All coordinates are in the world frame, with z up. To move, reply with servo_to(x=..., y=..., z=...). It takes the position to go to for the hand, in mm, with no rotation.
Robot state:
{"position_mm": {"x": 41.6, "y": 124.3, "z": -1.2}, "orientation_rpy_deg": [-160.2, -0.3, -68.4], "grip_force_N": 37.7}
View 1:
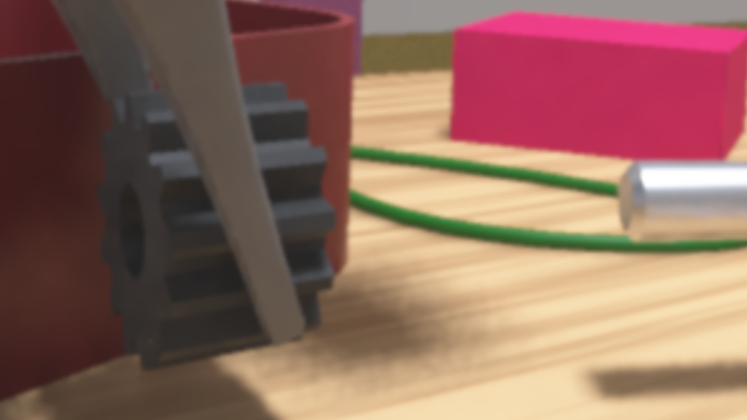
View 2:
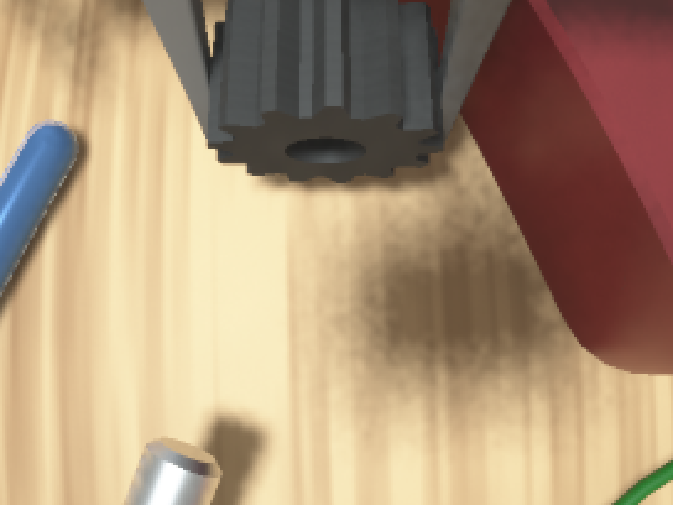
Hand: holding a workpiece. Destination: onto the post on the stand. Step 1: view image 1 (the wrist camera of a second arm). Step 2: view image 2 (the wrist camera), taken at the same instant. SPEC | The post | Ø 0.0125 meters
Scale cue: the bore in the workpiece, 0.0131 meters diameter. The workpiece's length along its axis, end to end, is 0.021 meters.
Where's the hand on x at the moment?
41.6
